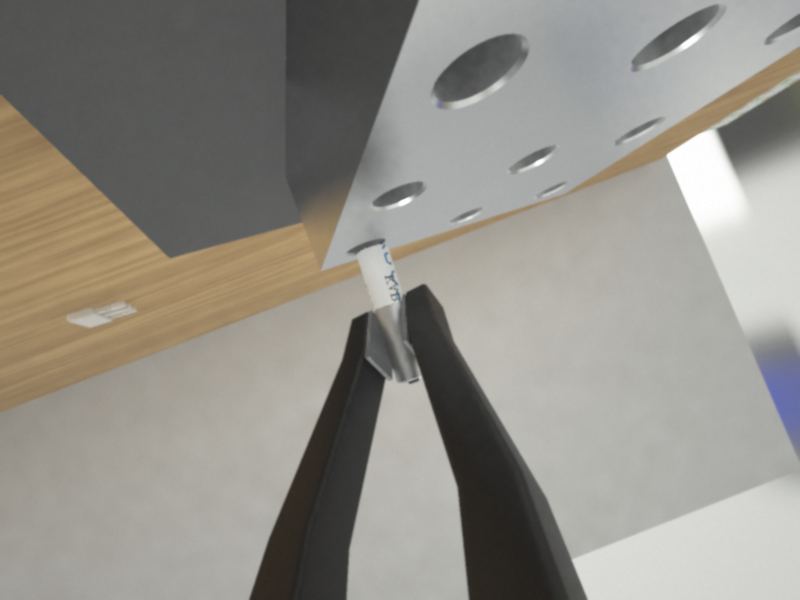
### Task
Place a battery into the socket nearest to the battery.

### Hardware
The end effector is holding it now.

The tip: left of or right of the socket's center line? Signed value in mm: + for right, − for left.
1.6
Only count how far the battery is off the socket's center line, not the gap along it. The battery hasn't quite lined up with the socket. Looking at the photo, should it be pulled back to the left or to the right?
It should be pulled back to the left.
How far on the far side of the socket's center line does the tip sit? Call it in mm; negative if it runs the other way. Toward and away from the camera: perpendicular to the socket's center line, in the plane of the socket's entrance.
4.0
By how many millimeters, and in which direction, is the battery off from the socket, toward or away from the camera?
4.0 mm away from the camera
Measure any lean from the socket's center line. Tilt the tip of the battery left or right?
Left
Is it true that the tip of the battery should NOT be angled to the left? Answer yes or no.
no
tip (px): (371, 249)
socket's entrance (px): (365, 247)
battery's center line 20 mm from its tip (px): (390, 307)
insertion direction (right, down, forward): [-0.36, -0.93, 0.05]
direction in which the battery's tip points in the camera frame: [-0.31, -0.95, 0.09]
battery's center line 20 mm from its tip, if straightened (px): (393, 306)
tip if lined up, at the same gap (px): (366, 248)
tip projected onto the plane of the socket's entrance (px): (371, 248)
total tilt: 4°
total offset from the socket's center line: 4.4 mm
